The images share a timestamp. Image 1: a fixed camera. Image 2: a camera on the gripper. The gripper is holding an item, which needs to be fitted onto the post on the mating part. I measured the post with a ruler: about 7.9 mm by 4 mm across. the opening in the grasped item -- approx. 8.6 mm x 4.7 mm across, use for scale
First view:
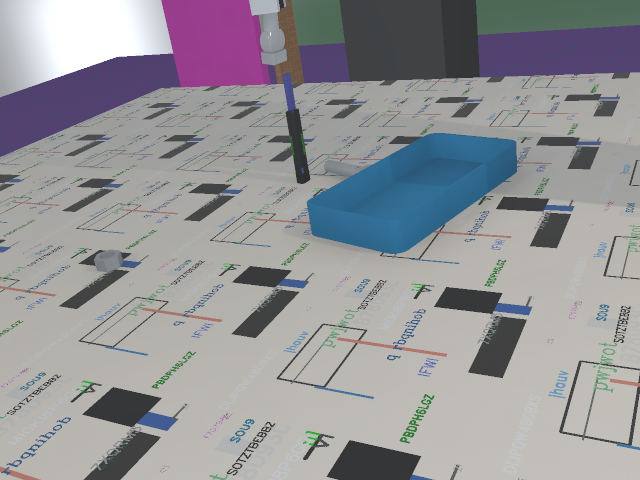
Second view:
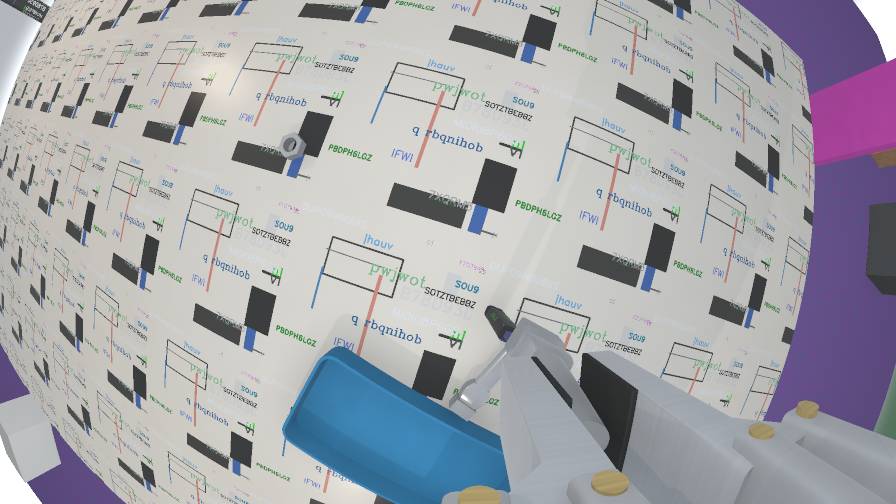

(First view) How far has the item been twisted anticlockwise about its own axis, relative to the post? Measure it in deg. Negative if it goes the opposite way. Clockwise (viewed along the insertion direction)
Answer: -6
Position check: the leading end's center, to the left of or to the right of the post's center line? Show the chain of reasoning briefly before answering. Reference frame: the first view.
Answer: Leading end at x=274, y=62, post at x=286, y=73
Gap along the axis ≈ 11.8 mm
Pushed straight on, it lands at x=276, y=74
Its miss has a component of 9.4 px to the left
Scale that way ≈ 1.09 px/mm
Offset = 9.4 / 1.09 = 8.6 mm
=> Left
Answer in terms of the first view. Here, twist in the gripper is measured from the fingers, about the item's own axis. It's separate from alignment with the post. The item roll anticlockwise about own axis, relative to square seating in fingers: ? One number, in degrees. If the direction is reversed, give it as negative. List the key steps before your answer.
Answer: Across its leading end, its midline runs from x=268, y=61 to x=280, y=62
Square in the fingers, that would run from x=266, y=62 to x=282, y=61
So it's rolled about 29° clockwise
=> -29
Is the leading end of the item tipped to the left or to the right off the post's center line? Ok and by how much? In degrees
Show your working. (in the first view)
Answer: Leading end at x=274, y=62
30 mm back along its center line: x=271, y=28
If it were straight, that would be at x=268, y=28
The difference has a component of 2.4 px to the right
At about 1.12 px/mm, that's 2.4 / 1.12 = 2.1 mm
Its rear end leans asin(2.1 / 30) = 4° that way, so its leading end points to the left
=> 4° left
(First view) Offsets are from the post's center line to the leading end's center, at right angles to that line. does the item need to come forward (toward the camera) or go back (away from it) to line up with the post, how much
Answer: forward, 2.5 mm
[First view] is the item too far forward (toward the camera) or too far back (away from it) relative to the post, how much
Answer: too far back, 2.5 mm
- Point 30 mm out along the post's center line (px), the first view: x=280, y=40
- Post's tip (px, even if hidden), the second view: x=524, y=353
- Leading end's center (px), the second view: x=531, y=341
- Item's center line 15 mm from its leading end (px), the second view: x=538, y=354
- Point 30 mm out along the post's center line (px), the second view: x=541, y=376
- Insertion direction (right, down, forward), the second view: [0.00, 0.00, 1.00]
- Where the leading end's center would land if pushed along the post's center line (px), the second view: x=525, y=334
